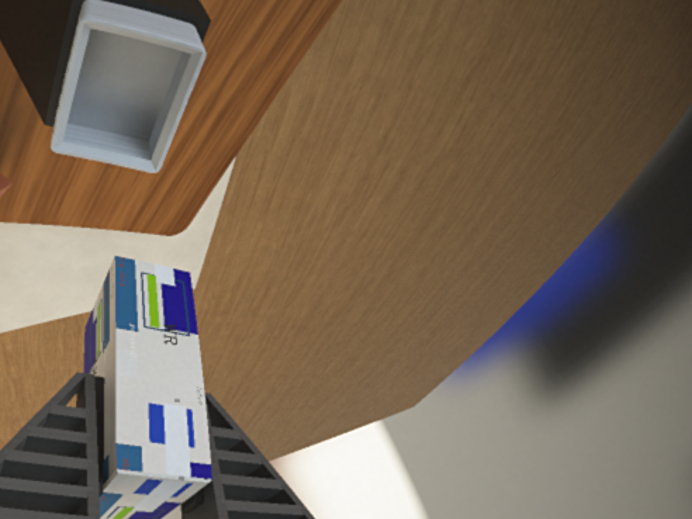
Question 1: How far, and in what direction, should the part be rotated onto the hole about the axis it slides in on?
1.6 degrees counterclockwise
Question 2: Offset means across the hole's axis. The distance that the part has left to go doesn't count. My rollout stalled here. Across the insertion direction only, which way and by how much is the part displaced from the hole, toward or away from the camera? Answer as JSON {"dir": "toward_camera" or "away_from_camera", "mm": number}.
{"dir": "away_from_camera", "mm": 35.6}
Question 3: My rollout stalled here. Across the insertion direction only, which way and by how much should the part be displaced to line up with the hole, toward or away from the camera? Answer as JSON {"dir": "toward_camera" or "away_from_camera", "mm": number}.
{"dir": "toward_camera", "mm": 35.6}
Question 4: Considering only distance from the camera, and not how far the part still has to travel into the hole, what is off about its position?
It is too far from the camera
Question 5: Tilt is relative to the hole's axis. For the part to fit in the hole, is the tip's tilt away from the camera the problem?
No
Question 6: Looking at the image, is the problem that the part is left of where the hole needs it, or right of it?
It's right of it.
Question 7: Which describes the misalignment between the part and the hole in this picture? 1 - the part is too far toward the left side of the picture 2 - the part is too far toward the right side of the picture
2
